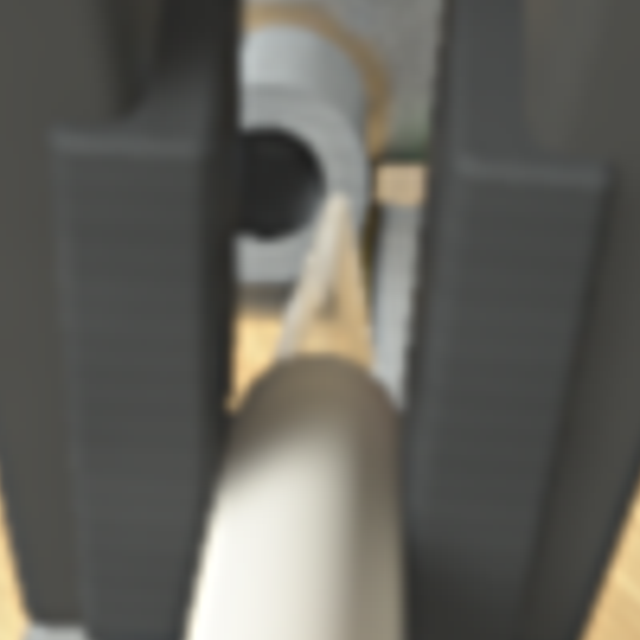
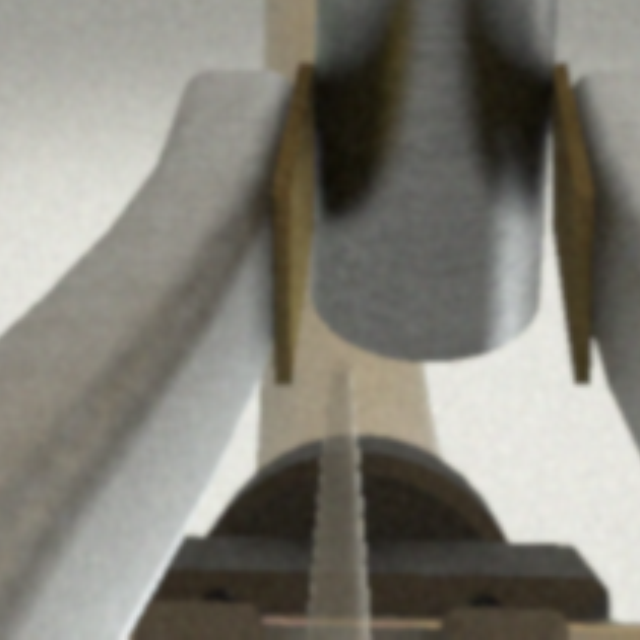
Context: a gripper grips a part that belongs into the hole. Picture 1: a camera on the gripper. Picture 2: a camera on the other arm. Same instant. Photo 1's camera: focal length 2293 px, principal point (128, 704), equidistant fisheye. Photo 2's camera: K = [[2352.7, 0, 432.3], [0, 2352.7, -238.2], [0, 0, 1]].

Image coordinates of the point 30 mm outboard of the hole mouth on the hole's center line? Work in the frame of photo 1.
(248, 255)
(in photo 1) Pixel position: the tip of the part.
(339, 204)
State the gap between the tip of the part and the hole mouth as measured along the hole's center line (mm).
6.4 mm
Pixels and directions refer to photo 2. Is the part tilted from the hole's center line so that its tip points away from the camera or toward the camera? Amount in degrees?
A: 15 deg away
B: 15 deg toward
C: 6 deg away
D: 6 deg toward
C
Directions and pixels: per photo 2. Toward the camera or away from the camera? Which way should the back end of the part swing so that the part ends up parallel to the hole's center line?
away
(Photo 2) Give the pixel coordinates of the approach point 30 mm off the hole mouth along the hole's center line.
(413, 620)
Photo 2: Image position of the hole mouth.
(425, 291)
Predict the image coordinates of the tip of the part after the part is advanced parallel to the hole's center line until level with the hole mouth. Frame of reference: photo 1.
(339, 190)
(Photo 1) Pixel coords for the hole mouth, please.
(266, 183)
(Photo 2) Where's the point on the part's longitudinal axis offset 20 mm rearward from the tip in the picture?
(338, 604)
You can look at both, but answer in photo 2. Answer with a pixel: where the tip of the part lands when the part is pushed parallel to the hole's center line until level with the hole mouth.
(342, 290)
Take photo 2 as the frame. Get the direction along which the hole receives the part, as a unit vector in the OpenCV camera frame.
[0.03, -0.92, -0.39]
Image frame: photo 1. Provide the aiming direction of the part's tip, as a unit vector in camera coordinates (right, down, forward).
[0.11, -0.48, 0.87]
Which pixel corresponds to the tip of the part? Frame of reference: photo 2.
(340, 365)
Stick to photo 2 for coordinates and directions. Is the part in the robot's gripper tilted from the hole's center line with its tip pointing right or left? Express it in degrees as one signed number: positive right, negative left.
-1
